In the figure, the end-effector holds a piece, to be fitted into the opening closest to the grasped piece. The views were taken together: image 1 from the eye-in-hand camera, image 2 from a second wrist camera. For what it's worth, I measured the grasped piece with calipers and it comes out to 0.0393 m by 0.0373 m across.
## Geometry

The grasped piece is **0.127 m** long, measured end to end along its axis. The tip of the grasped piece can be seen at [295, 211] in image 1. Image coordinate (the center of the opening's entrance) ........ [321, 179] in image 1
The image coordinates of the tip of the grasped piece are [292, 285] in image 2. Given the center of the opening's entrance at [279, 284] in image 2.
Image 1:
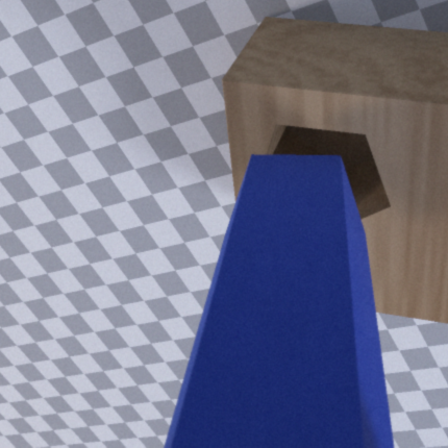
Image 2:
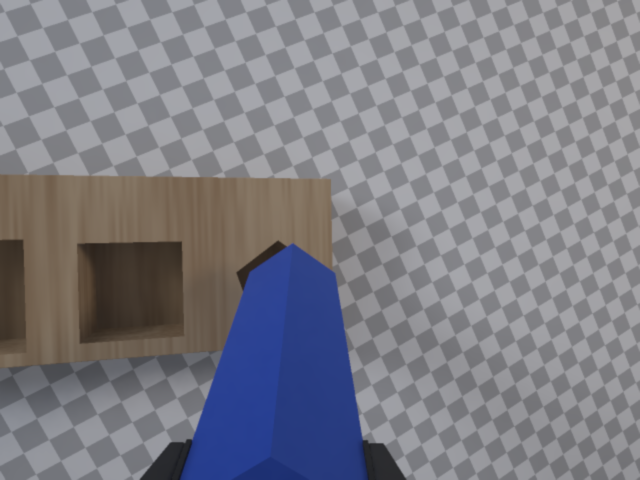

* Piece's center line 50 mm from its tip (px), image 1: [288, 303]
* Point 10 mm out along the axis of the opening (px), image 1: [313, 200]
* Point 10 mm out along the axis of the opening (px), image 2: [282, 286]
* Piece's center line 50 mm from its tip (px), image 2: [288, 339]
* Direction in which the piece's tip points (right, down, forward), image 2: [-0.02, -0.30, 0.95]
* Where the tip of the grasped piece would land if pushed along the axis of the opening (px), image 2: [286, 282]
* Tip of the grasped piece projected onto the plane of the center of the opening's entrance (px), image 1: [308, 179]
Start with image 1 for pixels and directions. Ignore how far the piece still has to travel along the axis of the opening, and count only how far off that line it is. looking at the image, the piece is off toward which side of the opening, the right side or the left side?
the left side
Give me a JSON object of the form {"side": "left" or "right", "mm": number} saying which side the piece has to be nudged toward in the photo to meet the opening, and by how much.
{"side": "right", "mm": 3}
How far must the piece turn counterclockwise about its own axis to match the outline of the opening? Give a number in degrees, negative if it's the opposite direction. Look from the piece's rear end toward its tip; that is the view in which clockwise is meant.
0
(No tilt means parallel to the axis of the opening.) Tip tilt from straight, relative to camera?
20° away from the camera.
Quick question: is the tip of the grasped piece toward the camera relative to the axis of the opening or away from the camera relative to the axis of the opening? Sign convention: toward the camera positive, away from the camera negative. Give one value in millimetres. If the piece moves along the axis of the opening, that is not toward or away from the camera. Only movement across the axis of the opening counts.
-2
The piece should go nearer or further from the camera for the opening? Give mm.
Nearer, 2 mm.
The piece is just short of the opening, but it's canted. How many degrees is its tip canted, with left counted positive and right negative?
+7°
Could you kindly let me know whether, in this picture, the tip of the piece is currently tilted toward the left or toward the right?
The tip is tilted toward the left.
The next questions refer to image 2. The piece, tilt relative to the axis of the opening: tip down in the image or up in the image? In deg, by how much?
Up, 17°
